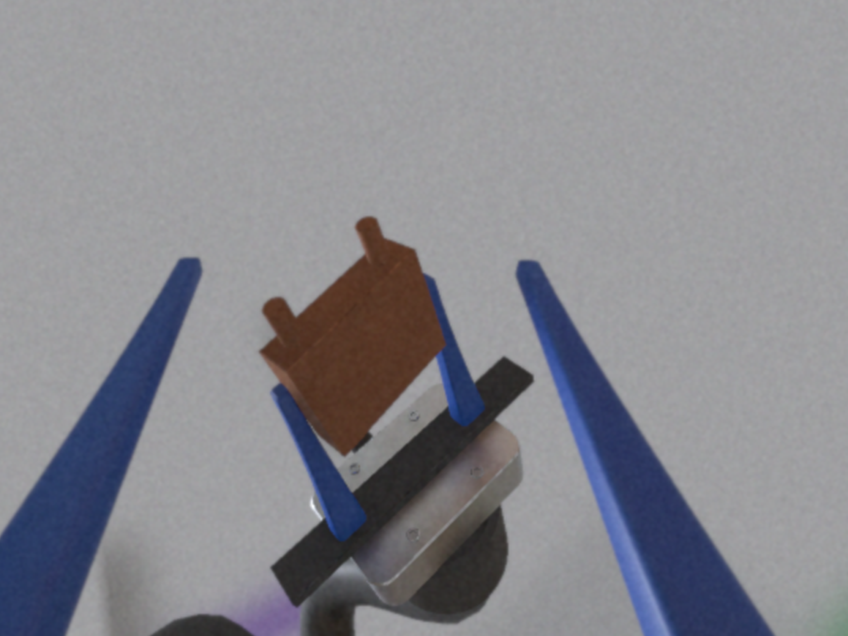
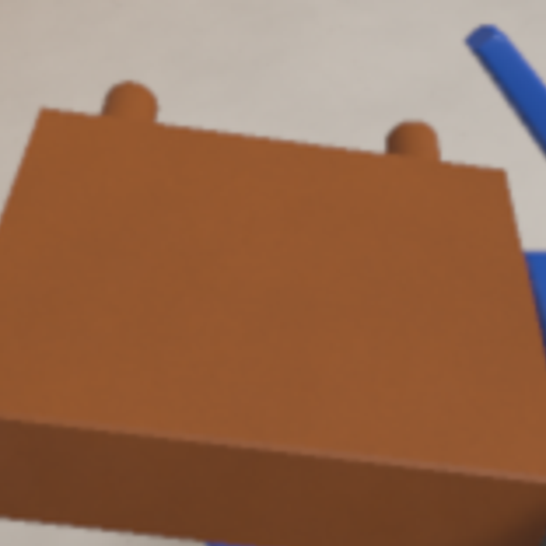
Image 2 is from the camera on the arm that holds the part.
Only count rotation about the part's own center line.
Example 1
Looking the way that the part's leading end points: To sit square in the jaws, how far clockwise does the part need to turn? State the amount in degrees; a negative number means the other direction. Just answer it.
-7
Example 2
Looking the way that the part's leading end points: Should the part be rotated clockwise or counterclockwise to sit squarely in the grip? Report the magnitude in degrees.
7° counterclockwise
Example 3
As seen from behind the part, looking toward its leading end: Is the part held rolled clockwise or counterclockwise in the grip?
clockwise
